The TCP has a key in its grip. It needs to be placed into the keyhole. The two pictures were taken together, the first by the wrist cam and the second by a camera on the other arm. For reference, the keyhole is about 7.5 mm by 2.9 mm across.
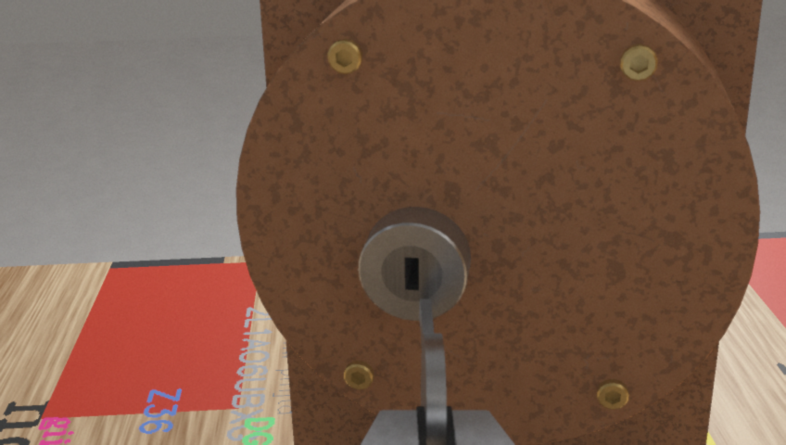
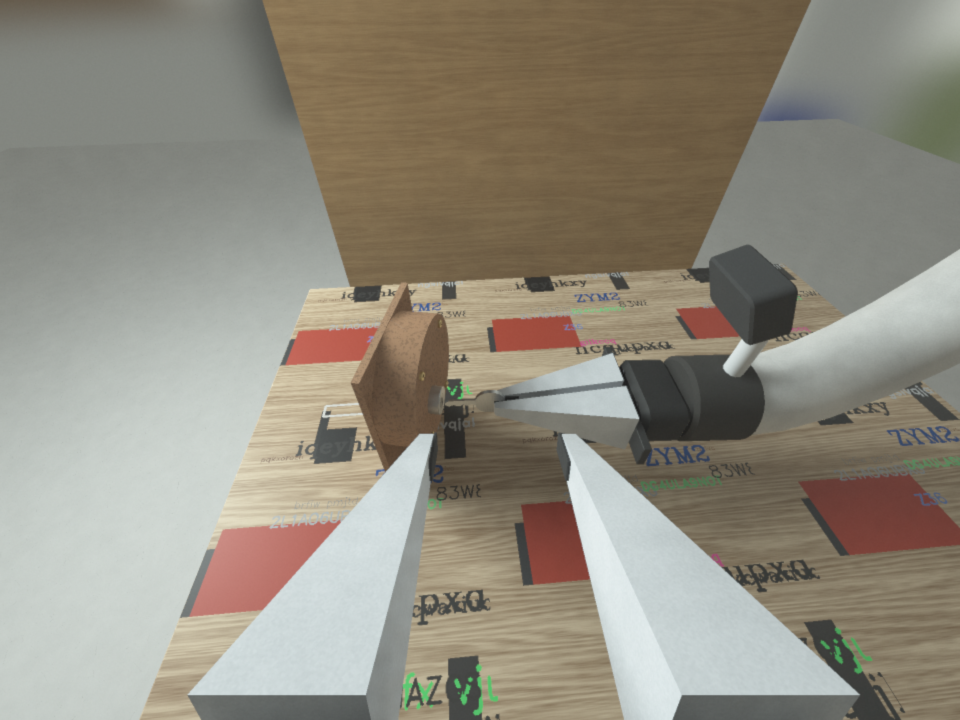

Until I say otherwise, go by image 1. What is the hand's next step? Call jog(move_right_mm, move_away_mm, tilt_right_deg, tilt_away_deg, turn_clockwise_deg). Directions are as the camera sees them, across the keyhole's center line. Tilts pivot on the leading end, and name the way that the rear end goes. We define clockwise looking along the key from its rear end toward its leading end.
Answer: jog(-4.5, -5.6, -9, 4, -1)
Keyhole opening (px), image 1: [411, 273]
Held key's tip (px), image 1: [424, 306]
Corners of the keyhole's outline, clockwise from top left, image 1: [404, 257], [418, 257], [419, 290], [405, 289]
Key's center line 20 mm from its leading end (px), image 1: [428, 356]
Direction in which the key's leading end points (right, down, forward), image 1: [0.00, -0.39, 0.92]
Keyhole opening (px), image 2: [442, 400]
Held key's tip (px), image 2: [445, 403]
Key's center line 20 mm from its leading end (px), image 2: [469, 402]
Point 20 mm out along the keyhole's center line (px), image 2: [466, 403]
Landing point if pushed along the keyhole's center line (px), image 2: [443, 403]
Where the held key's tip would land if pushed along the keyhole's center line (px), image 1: [425, 303]
